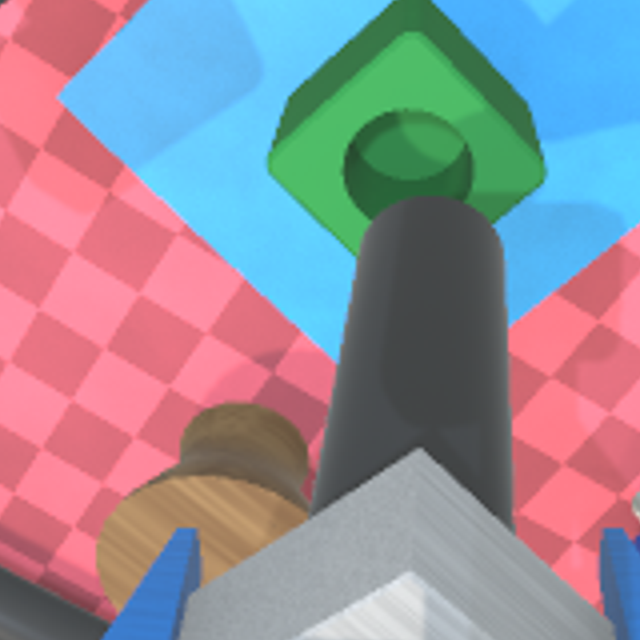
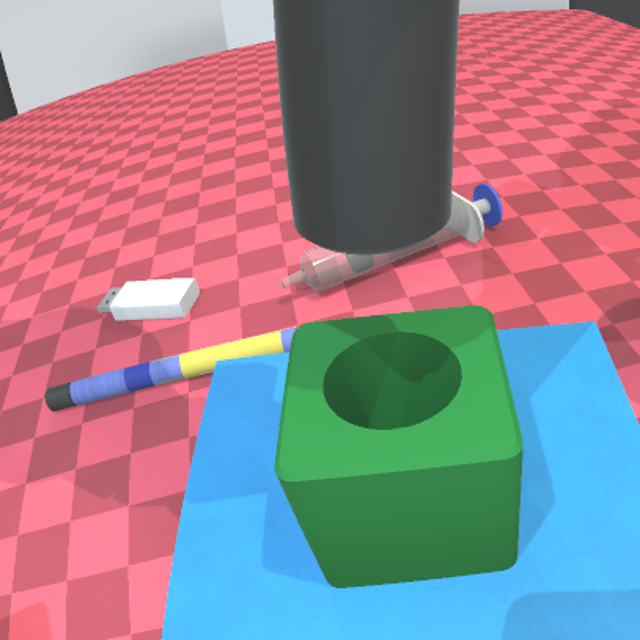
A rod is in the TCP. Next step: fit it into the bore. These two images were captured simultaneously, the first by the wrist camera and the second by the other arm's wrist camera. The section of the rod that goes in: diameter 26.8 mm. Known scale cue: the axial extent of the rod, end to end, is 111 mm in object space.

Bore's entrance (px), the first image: (408, 171)
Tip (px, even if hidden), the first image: (431, 258)
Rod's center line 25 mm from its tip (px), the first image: (426, 329)
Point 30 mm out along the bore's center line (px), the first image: (406, 231)
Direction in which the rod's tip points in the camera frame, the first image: [0.06, -0.43, 0.90]
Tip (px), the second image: (372, 217)
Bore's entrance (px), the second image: (391, 376)
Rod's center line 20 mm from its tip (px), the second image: (368, 105)
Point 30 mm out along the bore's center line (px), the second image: (371, 241)
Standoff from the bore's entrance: 30.7 mm
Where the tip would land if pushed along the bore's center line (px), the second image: (391, 353)
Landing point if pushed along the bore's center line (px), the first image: (430, 194)
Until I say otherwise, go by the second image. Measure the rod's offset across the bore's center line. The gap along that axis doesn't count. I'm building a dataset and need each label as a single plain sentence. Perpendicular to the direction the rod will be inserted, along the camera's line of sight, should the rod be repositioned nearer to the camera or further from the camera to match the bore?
It should be repositioned nearer to the camera.
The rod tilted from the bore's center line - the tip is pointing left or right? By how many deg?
3.6° left
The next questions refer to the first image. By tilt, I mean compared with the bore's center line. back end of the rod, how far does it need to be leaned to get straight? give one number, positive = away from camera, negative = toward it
-2.7°
